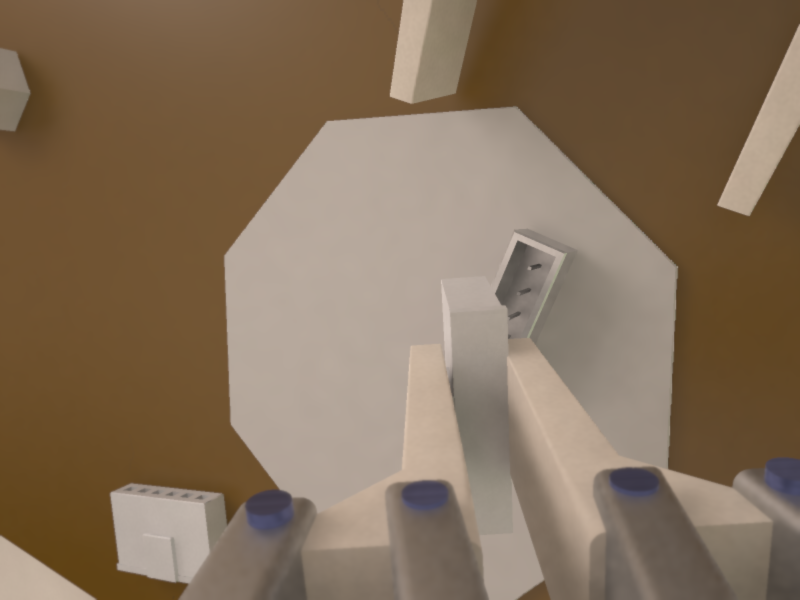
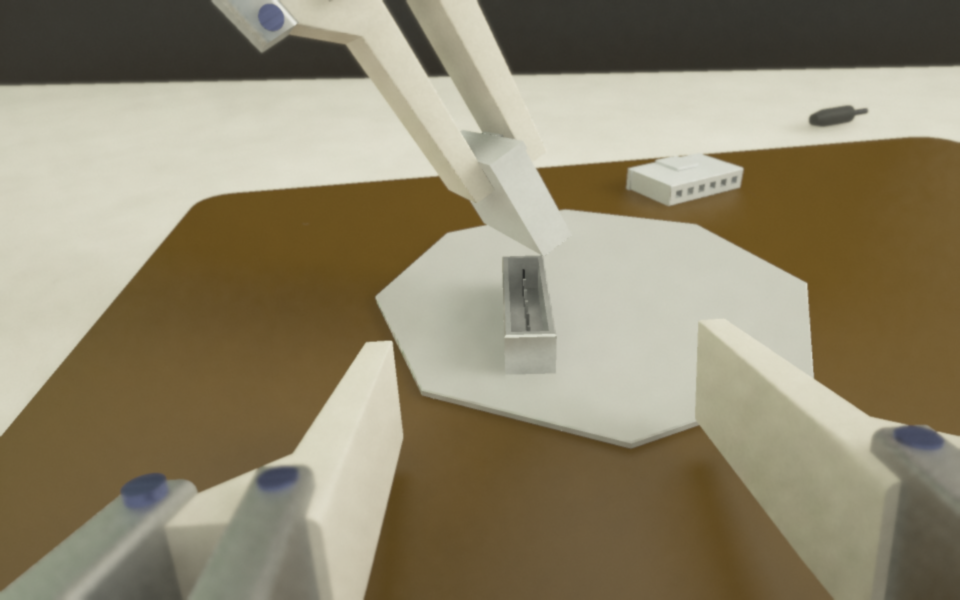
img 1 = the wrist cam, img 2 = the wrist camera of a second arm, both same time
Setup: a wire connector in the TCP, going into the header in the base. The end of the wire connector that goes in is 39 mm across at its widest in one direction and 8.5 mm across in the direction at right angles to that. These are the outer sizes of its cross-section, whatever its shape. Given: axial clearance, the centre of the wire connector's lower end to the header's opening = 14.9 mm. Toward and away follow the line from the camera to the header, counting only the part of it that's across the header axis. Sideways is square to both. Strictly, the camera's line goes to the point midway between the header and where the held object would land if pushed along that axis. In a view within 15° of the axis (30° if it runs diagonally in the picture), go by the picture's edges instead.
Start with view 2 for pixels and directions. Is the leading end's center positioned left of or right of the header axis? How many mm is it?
Left, 0.4 mm
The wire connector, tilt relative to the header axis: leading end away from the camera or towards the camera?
Away
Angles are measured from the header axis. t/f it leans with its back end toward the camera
true
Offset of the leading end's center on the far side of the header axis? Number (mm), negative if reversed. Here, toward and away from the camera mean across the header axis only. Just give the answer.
6.4
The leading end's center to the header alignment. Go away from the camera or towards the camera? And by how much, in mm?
Towards, 6.4 mm
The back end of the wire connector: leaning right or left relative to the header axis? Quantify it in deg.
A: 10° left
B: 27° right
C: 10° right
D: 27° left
D
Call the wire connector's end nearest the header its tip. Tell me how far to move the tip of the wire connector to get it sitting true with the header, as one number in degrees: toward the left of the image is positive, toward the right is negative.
27°
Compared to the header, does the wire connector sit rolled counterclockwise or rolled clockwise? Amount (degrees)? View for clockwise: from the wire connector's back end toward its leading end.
Counterclockwise, 24°
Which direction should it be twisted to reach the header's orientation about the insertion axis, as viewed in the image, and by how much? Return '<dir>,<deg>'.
clockwise,24
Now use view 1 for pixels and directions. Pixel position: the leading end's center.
(466, 371)
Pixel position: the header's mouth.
(500, 331)
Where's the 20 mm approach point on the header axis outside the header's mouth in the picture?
(469, 347)
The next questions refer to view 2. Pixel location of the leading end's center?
(523, 229)
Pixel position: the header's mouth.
(526, 290)
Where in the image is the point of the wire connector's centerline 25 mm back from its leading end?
(475, 147)
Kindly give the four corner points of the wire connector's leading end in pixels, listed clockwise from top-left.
(484, 223), (507, 206), (572, 235), (544, 257)
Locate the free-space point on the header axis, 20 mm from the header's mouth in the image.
(525, 220)
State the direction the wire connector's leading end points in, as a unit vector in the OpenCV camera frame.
[0.50, 0.74, 0.46]
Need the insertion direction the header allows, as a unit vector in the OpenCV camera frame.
[0.05, 0.86, 0.50]
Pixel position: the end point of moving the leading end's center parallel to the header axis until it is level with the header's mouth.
(524, 279)
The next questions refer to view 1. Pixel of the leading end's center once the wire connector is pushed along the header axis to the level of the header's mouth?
(490, 357)
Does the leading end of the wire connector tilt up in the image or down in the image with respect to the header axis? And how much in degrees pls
Up, 21°
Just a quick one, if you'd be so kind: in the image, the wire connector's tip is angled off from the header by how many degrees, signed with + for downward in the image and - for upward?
-21°
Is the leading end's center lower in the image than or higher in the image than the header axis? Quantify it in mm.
Lower, 3.9 mm
